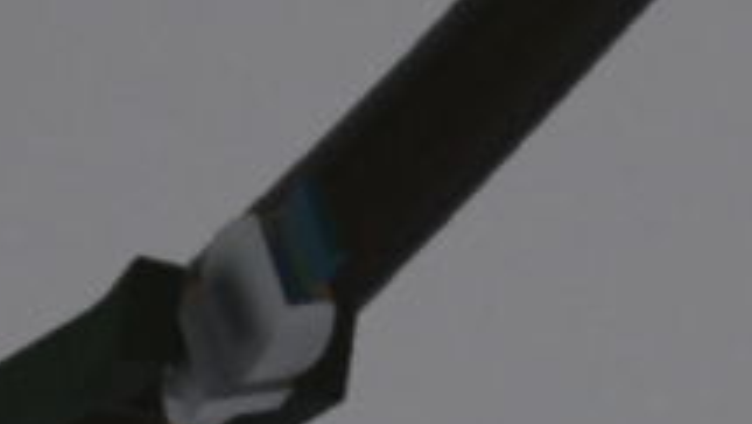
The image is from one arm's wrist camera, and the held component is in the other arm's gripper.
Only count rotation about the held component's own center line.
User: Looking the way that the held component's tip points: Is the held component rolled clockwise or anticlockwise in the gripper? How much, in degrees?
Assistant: Clockwise, 22°
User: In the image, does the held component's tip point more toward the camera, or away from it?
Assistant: Toward
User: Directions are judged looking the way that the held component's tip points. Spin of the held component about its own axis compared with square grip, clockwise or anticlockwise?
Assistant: Clockwise
